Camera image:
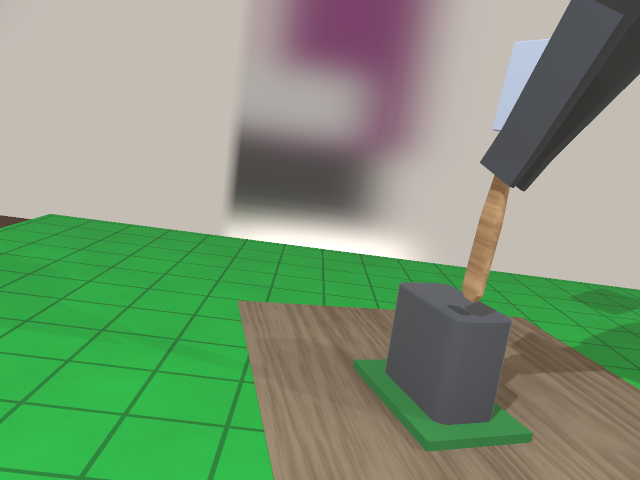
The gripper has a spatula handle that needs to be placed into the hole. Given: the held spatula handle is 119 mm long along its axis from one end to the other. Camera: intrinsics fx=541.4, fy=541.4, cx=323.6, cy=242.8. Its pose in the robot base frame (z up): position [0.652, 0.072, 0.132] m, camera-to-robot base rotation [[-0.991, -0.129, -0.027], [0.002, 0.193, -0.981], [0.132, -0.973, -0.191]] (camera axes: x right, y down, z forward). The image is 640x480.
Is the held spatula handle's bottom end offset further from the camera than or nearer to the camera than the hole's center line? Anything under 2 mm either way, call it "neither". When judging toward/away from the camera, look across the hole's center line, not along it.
nearer
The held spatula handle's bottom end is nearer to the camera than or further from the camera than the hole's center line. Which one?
nearer
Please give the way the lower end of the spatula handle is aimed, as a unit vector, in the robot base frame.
[0.06, -0.04, -1.00]
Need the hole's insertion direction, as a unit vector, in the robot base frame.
[0.00, 0.00, -1.00]
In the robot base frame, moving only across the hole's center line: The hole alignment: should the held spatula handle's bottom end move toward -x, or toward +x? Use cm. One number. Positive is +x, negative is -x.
0.21
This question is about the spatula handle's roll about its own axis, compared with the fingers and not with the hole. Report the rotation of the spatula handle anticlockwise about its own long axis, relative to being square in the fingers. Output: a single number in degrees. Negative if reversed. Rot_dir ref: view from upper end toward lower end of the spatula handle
-24
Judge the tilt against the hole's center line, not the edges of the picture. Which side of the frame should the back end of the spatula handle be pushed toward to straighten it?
Left
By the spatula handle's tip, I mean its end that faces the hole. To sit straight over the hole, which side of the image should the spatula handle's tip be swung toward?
Right
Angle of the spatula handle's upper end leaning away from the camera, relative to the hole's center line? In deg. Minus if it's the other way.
-1
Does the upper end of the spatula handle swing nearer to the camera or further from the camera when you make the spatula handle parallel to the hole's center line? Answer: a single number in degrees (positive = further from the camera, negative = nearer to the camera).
1
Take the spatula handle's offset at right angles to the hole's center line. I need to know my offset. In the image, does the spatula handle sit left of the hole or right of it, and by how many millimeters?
Right of it, 4.2 mm
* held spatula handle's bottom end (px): (470, 299)
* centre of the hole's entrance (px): (458, 310)
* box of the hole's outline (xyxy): [447, 305, 470, 315]
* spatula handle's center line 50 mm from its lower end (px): (497, 196)
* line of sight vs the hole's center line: 74°
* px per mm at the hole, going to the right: 2.1
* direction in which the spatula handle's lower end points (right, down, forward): [-0.19, 0.96, 0.23]
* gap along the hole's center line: 0.82 cm
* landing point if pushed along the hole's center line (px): (466, 315)
